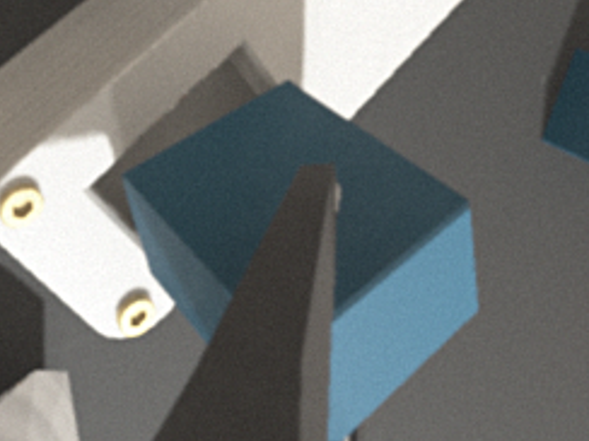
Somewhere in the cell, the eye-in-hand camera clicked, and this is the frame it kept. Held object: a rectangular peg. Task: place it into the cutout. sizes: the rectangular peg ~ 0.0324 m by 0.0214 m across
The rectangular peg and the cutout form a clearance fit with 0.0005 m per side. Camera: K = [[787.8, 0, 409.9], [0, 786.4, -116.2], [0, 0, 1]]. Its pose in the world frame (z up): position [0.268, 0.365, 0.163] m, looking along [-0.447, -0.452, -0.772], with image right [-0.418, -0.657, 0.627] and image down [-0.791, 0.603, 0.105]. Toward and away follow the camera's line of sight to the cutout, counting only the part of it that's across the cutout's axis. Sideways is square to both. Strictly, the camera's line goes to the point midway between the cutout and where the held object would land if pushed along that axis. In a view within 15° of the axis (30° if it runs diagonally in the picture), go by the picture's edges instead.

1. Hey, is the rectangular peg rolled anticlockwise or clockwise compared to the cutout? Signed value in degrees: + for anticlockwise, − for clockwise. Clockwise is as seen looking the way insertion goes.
-19

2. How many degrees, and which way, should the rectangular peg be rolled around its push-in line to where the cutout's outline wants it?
19° counterclockwise.

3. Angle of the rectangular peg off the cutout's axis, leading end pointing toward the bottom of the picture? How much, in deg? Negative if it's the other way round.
-1

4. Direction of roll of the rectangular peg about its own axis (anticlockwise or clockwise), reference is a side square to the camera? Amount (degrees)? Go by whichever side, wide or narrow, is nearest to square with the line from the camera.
Clockwise, 25°

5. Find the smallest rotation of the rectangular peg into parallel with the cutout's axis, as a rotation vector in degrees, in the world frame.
[0, 8, 0]

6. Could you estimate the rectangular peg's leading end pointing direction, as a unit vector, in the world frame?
[0.14, 0.01, -0.99]

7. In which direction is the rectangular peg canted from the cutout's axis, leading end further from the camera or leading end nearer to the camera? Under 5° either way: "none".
Nearer

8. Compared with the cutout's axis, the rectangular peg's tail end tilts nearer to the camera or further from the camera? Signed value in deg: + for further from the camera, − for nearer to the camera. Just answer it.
+8

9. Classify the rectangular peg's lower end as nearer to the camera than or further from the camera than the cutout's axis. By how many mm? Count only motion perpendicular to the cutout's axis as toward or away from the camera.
Further, 2.3 mm

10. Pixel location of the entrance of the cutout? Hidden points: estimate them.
(205, 154)

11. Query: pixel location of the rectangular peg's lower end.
(219, 170)

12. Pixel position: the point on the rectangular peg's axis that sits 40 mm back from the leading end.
(365, 301)

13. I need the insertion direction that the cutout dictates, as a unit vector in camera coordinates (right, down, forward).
[-0.63, -0.10, 0.77]

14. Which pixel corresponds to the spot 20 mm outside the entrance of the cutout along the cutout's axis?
(258, 201)

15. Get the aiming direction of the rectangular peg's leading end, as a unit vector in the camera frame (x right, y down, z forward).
[-0.68, -0.21, 0.70]

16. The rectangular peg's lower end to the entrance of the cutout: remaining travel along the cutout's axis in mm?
3.3 mm

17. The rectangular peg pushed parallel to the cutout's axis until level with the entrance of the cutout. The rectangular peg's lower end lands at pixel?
(211, 163)

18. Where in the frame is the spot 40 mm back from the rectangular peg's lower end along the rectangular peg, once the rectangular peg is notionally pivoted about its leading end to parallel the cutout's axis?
(347, 282)
